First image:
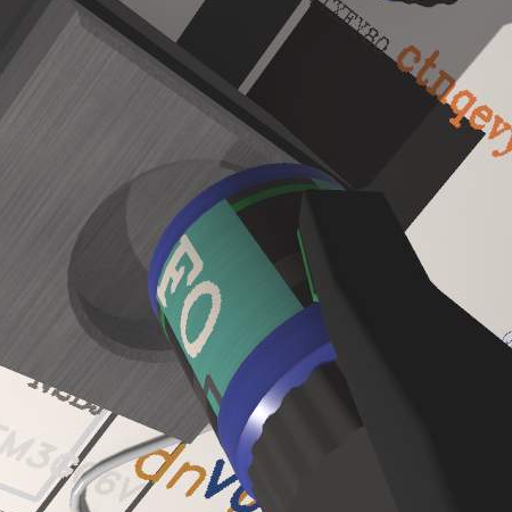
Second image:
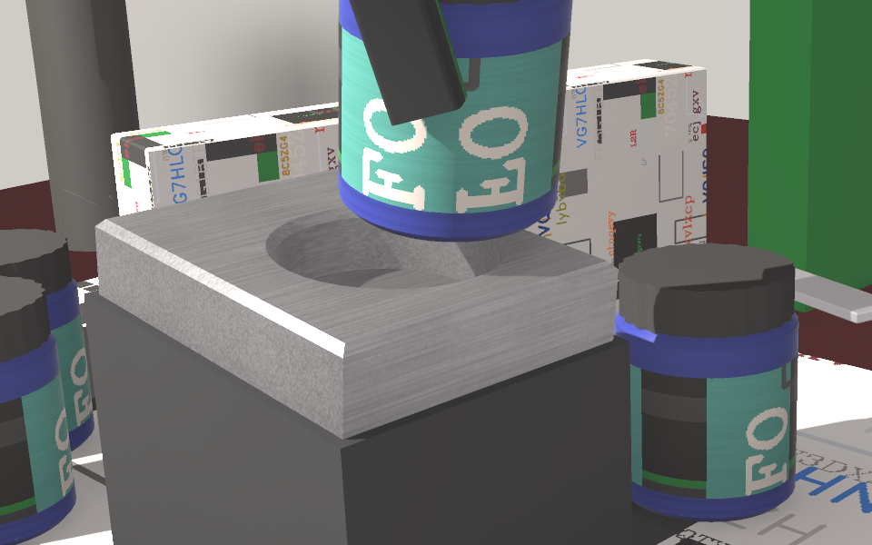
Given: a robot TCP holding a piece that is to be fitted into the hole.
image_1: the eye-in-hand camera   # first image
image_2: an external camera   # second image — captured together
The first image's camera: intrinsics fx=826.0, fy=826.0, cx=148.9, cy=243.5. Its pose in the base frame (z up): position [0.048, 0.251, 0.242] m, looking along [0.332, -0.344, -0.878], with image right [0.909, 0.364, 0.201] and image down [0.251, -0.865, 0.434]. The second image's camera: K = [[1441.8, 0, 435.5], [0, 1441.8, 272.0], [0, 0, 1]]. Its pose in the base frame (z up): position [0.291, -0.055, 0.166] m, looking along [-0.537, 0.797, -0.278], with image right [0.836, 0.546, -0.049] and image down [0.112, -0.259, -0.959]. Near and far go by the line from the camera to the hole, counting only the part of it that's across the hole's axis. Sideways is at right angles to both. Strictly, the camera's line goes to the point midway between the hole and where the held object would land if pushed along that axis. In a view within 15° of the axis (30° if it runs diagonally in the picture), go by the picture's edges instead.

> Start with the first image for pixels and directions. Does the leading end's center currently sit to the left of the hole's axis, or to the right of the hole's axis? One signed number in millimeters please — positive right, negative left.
13.3
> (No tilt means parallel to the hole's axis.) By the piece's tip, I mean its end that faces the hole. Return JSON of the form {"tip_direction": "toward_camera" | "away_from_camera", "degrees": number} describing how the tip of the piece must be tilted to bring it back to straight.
{"tip_direction": "away_from_camera", "degrees": 6}
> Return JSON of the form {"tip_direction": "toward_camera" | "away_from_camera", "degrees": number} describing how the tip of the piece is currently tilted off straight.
{"tip_direction": "toward_camera", "degrees": 6}
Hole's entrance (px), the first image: [183, 267]
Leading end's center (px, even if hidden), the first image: [250, 254]
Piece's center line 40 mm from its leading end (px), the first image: [343, 389]
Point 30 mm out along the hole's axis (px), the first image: [234, 347]
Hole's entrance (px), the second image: [387, 244]
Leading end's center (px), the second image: [447, 197]
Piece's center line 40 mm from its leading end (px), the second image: [454, 17]
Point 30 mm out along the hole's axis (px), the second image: [389, 107]
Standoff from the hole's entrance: 9.3 mm
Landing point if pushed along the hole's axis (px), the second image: [446, 238]
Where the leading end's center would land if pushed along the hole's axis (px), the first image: [234, 233]
